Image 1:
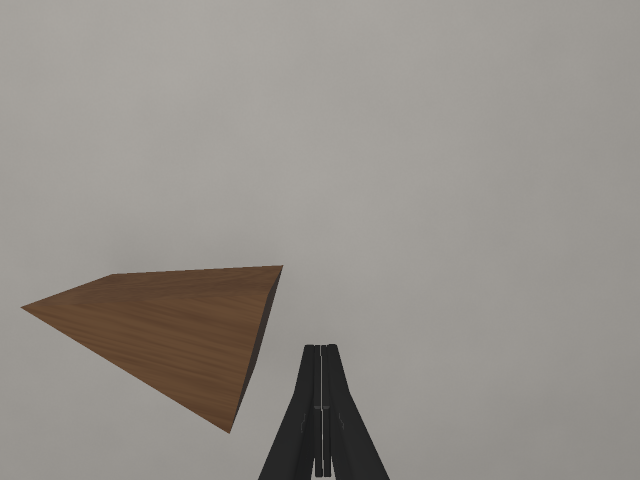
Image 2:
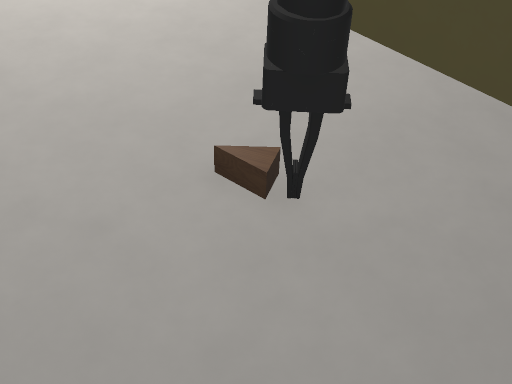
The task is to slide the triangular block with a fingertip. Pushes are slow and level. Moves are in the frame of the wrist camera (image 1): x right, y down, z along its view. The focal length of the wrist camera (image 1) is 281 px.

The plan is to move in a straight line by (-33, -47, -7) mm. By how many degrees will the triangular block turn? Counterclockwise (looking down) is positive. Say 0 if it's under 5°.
33

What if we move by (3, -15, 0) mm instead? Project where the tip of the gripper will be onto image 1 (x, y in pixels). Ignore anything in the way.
(329, 332)

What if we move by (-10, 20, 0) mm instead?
(296, 421)

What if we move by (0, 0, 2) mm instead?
(321, 368)
